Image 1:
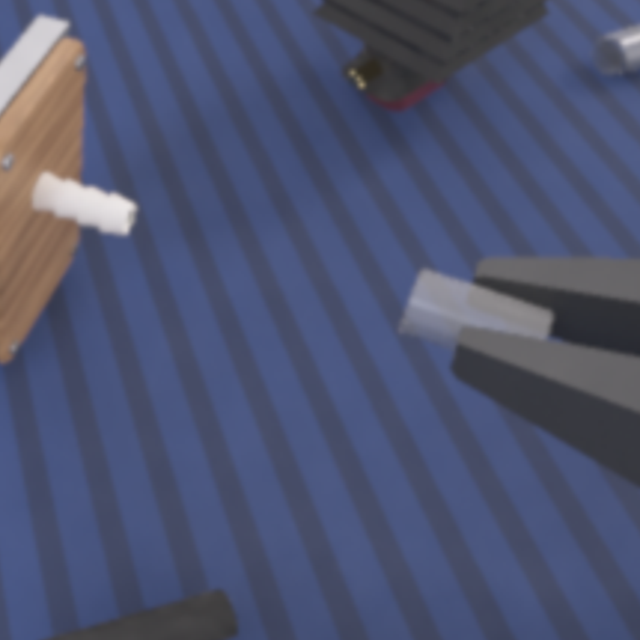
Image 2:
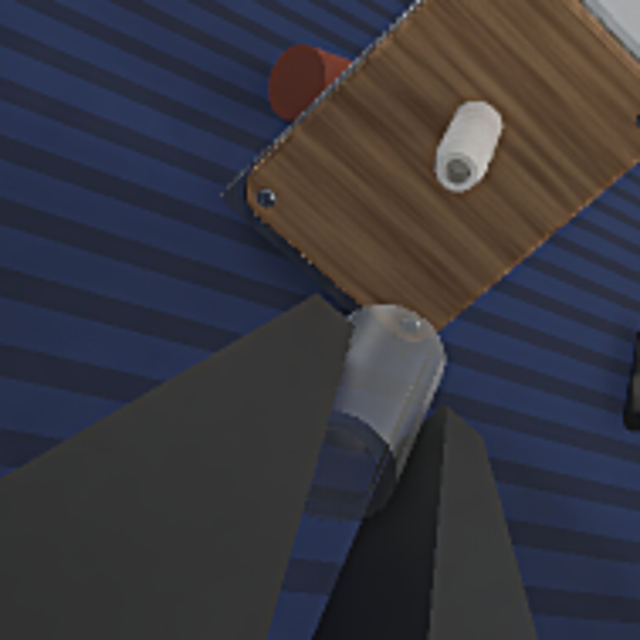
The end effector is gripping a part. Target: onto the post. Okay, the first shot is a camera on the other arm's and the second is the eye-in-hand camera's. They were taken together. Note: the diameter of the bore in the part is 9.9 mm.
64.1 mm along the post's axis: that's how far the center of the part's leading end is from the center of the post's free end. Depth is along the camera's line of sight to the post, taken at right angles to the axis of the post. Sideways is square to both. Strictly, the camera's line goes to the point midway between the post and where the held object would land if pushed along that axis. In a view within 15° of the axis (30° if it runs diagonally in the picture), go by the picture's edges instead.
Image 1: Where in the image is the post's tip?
[129, 219]

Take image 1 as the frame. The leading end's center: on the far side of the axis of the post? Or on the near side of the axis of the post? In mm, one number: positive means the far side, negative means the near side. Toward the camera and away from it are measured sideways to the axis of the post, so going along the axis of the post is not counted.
-2.1

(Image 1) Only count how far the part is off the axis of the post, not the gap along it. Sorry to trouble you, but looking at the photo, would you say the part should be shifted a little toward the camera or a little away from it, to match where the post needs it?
away

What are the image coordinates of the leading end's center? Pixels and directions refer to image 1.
[409, 299]

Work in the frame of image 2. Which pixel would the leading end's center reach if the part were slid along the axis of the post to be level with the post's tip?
[470, 161]

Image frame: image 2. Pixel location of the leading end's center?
[389, 353]

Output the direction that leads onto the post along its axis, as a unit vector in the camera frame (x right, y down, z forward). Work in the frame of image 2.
[0.05, -0.42, 0.91]

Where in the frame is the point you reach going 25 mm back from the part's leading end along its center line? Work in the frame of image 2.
[333, 463]

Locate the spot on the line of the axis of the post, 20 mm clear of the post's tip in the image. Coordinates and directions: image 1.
[209, 245]

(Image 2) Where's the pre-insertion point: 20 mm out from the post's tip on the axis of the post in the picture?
[435, 220]

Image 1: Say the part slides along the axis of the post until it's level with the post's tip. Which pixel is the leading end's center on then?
[130, 209]

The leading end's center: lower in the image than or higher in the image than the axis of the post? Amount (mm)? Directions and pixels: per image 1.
Higher, 2.4 mm

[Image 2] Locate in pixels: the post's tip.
[456, 171]

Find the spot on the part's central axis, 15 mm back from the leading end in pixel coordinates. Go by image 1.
[483, 325]

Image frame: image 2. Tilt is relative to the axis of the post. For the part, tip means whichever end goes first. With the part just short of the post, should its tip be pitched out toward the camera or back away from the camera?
Out toward the camera
